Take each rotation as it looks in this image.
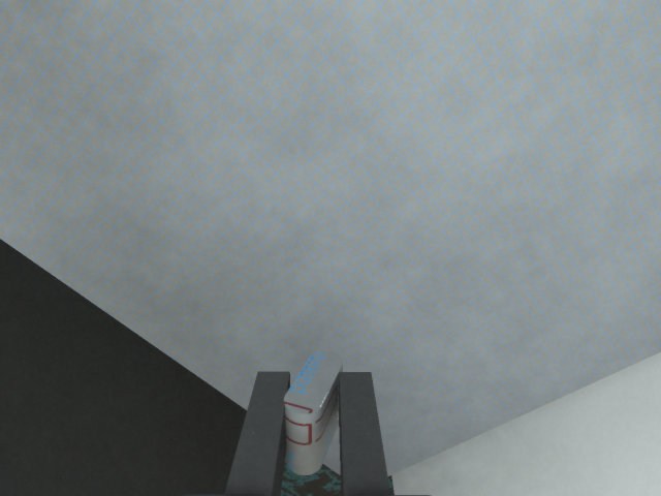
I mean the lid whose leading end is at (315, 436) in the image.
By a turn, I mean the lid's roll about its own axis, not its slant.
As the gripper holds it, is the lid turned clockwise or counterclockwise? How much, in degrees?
19 deg clockwise
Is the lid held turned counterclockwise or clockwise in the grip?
Clockwise
